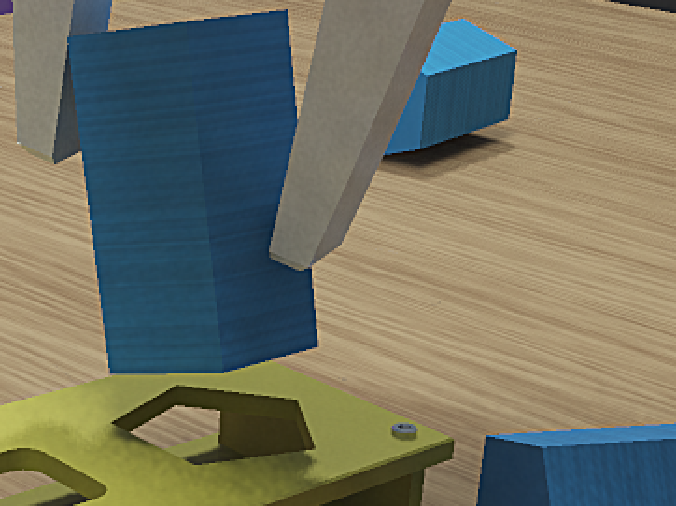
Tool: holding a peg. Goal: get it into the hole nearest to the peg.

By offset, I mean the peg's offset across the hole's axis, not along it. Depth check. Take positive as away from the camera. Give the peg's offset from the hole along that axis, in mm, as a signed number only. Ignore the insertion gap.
-2.1
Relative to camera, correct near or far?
Far
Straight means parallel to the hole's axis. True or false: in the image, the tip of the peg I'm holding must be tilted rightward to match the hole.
False
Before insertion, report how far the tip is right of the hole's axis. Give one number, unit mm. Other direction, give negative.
-1.8
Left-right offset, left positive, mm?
1.8 mm
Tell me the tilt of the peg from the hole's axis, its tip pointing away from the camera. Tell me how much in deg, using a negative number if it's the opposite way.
-11
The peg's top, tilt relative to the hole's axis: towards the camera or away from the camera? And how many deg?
away, 11 degrees
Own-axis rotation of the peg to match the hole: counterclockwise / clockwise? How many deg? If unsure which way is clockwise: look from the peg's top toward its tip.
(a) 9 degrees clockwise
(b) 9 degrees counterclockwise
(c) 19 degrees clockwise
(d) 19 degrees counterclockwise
c
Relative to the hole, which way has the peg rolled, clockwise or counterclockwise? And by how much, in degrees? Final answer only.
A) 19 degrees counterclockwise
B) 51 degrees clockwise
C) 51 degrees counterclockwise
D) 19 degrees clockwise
A
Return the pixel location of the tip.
(210,355)
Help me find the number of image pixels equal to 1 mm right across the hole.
6.5
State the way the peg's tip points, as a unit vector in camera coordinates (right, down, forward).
[0.12, 0.95, 0.29]
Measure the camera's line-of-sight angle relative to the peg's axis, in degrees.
81 degrees
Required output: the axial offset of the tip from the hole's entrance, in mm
11.7 mm
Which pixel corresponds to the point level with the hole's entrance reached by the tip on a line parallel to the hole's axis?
(206,428)
